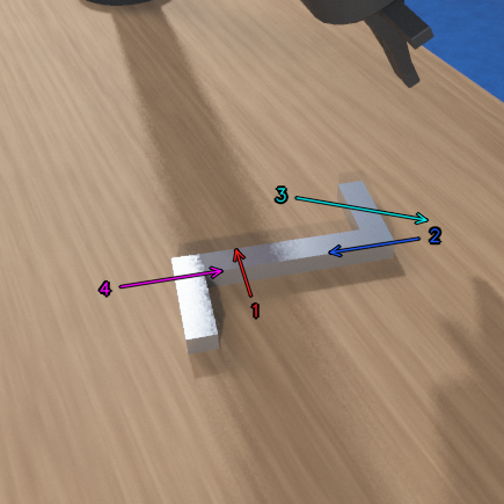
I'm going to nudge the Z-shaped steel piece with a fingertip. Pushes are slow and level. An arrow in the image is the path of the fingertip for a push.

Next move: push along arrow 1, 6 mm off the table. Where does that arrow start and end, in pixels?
From [250, 295] to [236, 250]

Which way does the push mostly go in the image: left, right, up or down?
up

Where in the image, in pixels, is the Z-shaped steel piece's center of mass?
[284, 258]

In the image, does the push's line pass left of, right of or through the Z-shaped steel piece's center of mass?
Left of it

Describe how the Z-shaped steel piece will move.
It slides, and turns clockwise by about 20° (seen from above).
